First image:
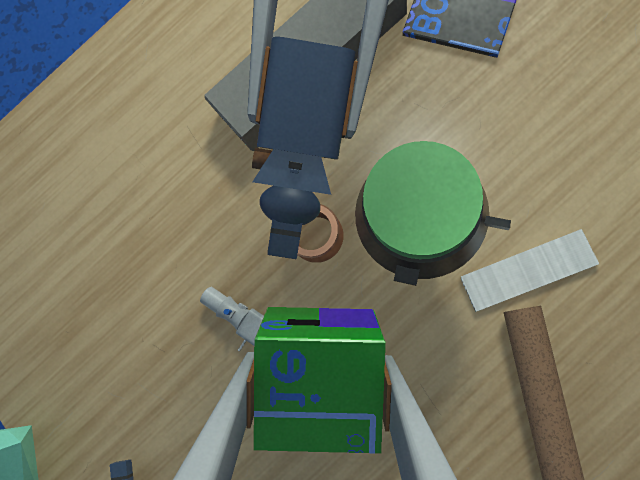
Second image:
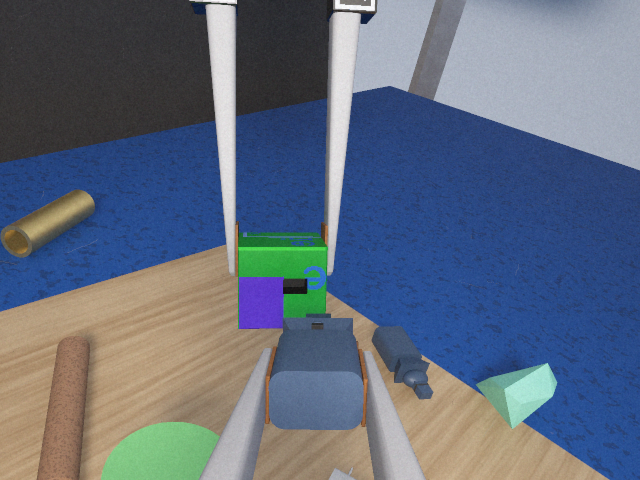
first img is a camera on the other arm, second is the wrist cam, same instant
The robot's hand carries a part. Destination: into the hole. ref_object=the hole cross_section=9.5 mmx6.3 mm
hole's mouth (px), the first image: (303, 322)
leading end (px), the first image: (282, 255)
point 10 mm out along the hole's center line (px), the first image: (304, 288)
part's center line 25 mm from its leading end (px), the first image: (294, 173)
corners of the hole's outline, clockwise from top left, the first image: (288, 319), (319, 319), (319, 325), (286, 325)
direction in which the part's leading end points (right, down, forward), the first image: [-0.16, 0.98, 0.14]
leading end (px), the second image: (318, 320)
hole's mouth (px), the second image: (295, 286)
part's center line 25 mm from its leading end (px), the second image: (317, 346)
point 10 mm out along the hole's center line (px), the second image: (297, 293)
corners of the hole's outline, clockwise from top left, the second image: (283, 278), (307, 278), (307, 293), (283, 294)
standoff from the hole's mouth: 1.84 cm
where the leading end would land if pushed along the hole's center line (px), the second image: (312, 305)
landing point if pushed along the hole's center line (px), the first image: (281, 314)

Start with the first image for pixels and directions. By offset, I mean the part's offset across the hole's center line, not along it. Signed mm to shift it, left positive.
-6.6 mm

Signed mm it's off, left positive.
6.6 mm

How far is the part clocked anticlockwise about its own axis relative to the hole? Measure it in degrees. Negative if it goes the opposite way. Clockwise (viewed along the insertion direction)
1.5

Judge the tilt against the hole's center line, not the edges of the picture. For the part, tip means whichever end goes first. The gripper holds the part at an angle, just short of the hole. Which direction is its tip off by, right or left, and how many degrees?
Left, 7.7 degrees

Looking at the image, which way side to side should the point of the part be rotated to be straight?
Right

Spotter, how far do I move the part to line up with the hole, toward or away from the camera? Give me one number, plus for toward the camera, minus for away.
+8.1 mm
